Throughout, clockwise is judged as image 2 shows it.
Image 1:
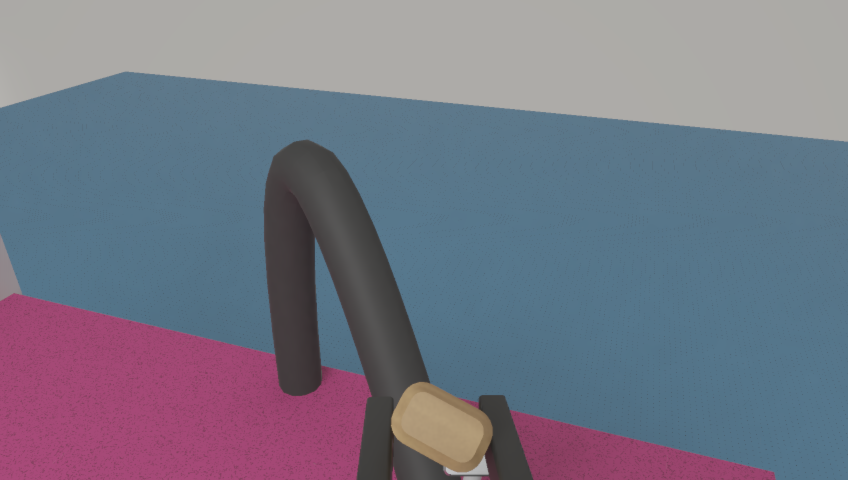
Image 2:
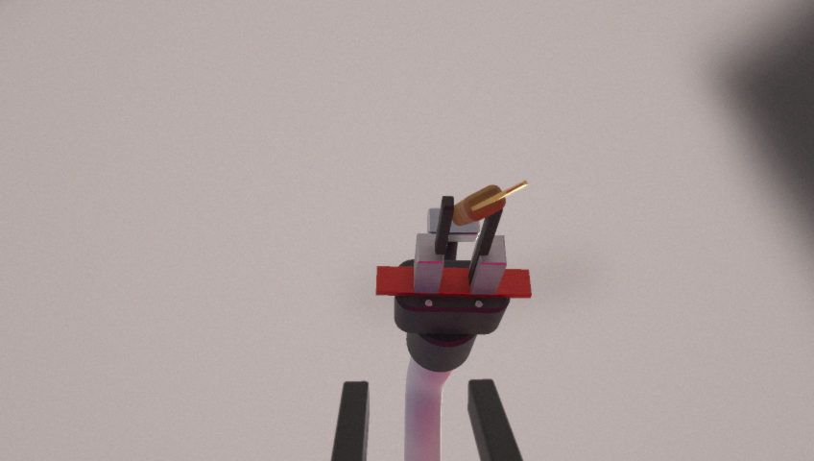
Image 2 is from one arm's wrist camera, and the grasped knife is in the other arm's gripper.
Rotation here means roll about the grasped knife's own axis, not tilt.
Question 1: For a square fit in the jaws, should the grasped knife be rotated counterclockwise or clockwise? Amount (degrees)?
clockwise, 29°
